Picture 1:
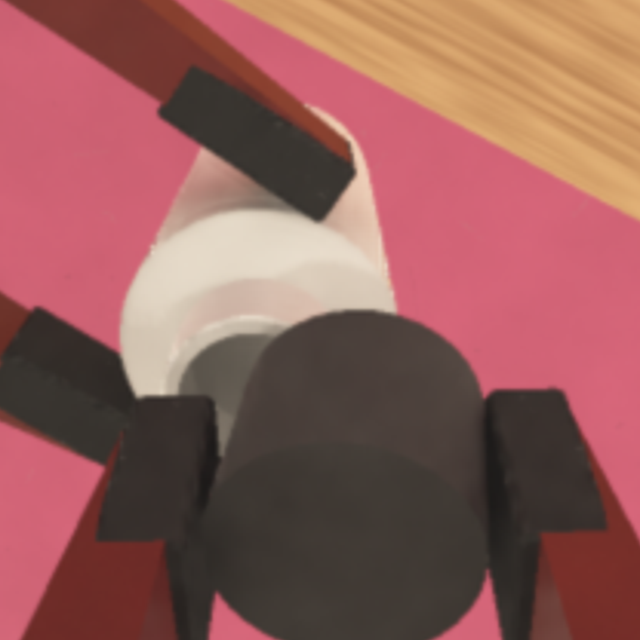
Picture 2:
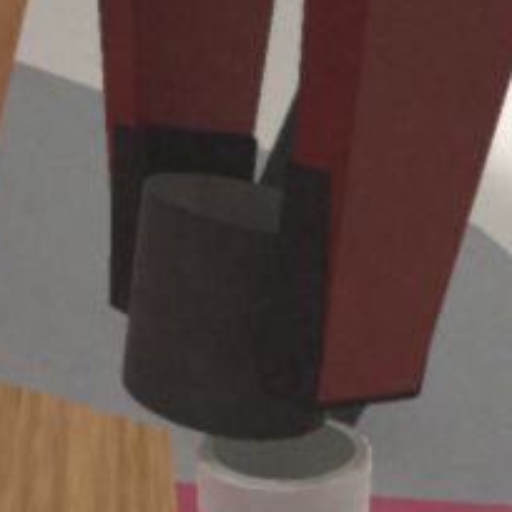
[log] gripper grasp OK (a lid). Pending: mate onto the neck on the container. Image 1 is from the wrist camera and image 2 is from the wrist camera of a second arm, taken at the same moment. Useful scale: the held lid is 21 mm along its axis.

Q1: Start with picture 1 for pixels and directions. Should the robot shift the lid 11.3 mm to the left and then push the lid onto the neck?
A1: Not yet. Swing the lid's back end 7° to the right and 10° toward the viewer, pivoting on its leading end. Then make that move, and guide it straight on.
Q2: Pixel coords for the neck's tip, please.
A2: [253, 403]
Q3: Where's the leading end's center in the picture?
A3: [364, 411]
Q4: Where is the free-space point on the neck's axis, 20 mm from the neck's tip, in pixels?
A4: [240, 505]
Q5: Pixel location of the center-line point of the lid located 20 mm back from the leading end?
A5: [343, 548]
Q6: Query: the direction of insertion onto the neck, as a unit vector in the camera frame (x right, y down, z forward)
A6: [-0.05, -0.39, 0.92]
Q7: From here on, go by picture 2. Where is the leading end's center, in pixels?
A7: [226, 393]
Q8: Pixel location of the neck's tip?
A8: [283, 446]
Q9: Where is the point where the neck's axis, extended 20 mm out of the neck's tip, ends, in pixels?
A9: [283, 256]
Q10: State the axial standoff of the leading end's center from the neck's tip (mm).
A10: 2.5 mm
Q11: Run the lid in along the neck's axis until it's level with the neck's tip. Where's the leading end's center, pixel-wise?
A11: [227, 413]
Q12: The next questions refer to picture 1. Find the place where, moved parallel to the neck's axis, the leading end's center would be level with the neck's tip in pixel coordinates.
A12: [363, 400]
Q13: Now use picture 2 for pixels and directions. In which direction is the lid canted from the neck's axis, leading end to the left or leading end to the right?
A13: left
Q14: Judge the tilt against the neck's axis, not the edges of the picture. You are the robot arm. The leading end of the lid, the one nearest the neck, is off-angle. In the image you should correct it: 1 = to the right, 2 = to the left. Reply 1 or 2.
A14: 1
